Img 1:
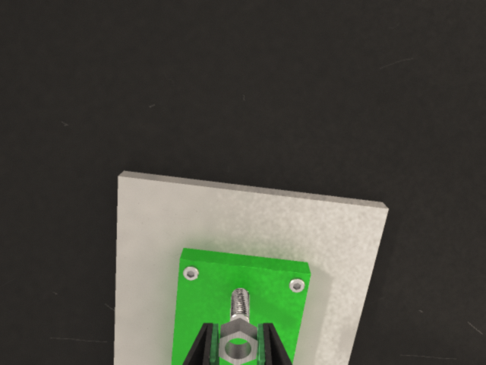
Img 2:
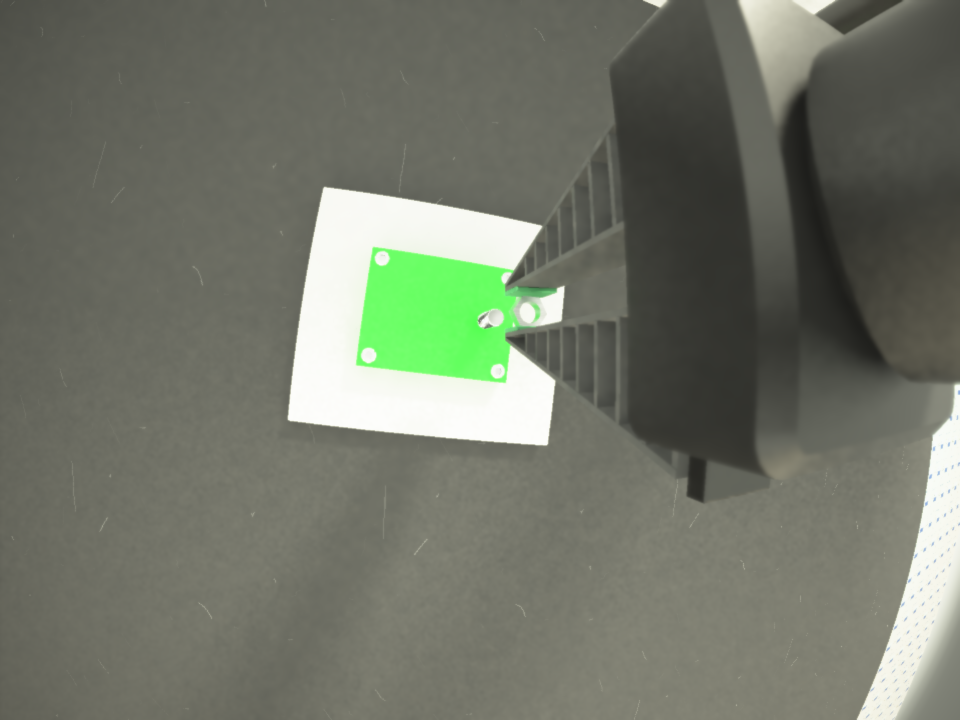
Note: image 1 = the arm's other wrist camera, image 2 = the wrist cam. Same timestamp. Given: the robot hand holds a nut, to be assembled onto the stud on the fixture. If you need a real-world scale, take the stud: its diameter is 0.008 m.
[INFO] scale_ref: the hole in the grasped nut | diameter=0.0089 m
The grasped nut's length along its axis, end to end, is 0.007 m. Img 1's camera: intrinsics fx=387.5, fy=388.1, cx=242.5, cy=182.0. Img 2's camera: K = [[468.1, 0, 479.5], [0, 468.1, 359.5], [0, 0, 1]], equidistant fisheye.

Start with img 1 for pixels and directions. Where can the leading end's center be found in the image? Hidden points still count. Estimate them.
(238, 334)

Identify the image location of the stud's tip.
(239, 322)

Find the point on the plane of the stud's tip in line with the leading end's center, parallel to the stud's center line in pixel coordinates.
(239, 305)

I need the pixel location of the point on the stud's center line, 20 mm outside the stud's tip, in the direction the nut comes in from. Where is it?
(238, 360)

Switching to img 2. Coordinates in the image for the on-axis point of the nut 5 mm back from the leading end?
(528, 312)

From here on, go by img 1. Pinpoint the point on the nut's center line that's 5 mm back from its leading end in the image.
(238, 344)

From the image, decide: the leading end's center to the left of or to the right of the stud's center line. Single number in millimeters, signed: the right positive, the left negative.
0

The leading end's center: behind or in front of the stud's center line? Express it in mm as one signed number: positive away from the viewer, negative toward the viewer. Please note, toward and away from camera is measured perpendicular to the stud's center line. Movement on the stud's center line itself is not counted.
-8

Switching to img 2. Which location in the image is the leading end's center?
(525, 313)

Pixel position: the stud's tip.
(495, 317)

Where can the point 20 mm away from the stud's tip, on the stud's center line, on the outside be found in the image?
(509, 312)

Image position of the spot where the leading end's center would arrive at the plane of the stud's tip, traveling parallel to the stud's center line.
(512, 317)

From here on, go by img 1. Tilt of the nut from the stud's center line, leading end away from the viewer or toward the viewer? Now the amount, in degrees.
2 deg toward

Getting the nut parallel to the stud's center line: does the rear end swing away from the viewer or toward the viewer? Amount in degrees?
2 deg toward

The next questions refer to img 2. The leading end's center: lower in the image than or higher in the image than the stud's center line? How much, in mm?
3 mm lower
